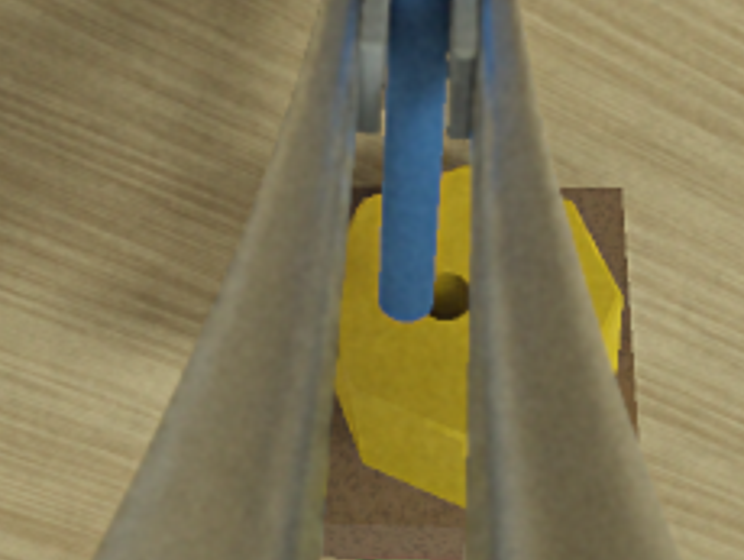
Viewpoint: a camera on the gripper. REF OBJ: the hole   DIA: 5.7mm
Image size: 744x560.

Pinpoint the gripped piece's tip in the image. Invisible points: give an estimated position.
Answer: (405, 303)
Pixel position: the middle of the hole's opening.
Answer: (445, 296)
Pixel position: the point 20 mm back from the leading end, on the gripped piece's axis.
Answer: (412, 155)
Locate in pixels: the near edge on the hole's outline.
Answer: (448, 320)
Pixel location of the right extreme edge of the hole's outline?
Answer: (472, 294)
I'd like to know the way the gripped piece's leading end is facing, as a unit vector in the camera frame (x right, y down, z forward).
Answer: [0.00, 0.82, 0.57]
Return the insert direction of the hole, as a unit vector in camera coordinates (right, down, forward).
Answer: [0.10, 0.68, 0.73]
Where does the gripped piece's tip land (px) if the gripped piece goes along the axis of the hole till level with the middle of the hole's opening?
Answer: (408, 330)
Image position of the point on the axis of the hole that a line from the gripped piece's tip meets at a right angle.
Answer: (443, 269)
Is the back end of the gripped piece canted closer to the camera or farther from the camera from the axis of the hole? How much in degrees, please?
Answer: 12° farther
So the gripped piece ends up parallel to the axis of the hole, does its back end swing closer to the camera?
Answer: yes
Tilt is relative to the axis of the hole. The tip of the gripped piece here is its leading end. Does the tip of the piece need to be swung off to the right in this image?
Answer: Yes.
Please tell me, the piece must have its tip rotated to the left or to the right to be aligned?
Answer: To the right.
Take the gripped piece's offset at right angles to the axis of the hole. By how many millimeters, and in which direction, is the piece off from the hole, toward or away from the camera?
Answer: 3 mm toward the camera
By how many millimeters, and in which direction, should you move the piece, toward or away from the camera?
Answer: 3 mm away from the camera
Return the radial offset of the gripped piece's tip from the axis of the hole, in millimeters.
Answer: 5
